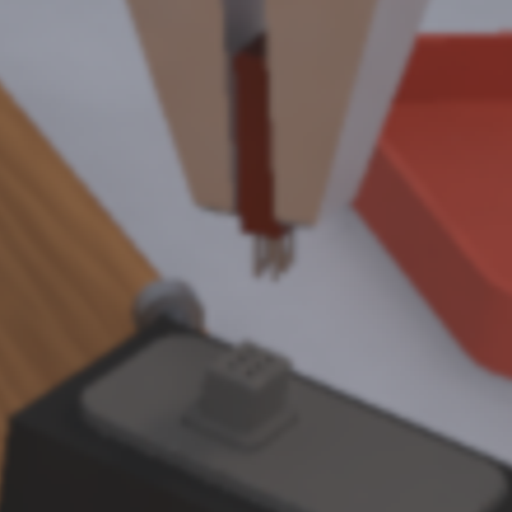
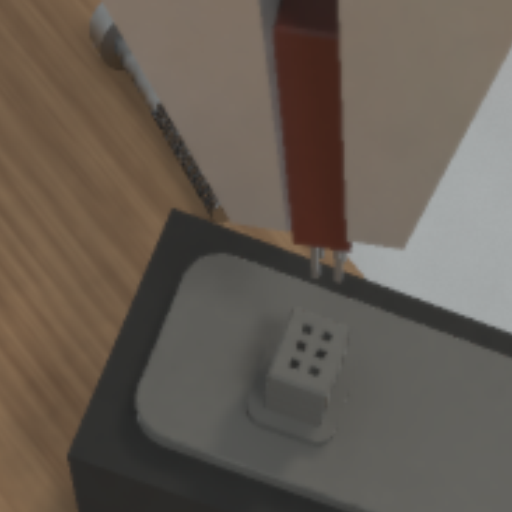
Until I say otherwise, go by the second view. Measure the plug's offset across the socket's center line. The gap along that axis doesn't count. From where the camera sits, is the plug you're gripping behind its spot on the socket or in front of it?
Behind
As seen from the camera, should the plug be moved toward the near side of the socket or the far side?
near
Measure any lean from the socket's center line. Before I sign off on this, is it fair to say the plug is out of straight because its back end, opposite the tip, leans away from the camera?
No
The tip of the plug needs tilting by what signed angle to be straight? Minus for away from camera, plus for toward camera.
+2.1°
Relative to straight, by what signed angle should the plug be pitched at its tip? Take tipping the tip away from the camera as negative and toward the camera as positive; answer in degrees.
+2.1°
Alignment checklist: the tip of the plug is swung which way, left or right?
right
